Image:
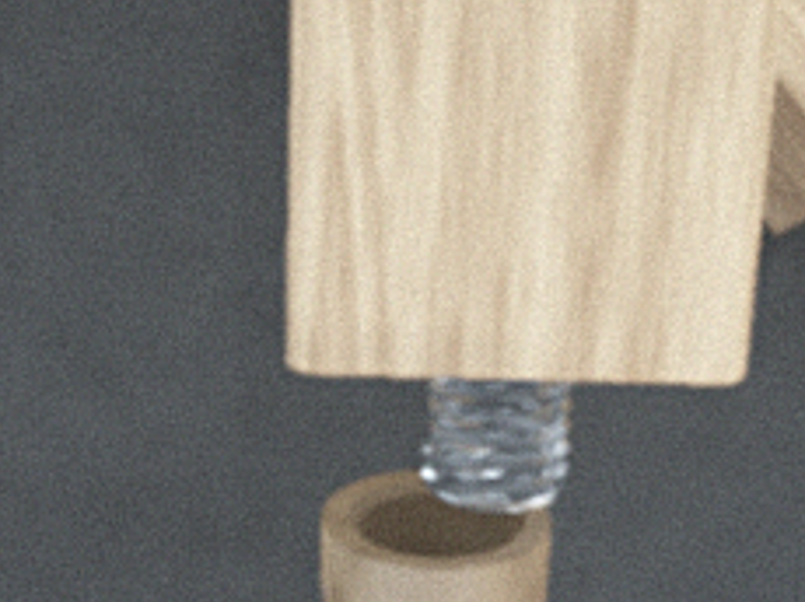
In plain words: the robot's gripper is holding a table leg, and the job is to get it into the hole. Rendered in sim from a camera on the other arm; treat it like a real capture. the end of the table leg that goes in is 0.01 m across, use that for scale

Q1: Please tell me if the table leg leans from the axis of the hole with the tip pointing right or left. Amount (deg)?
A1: 0.2° left

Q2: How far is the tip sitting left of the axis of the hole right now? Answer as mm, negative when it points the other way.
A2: -3.7

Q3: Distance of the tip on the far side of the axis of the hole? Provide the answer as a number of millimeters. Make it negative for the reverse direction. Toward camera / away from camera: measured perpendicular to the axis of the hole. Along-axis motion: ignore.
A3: 4.9
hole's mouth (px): (436, 517)
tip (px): (493, 485)
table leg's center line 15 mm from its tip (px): (504, 271)
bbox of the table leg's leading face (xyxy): [424, 458, 562, 515]
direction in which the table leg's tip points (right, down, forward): [-0.06, 0.86, 0.50]
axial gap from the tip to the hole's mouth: 0.2 mm
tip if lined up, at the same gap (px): (437, 514)
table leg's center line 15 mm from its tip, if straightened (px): (503, 272)
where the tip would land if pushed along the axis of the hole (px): (492, 488)
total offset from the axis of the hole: 6.2 mm
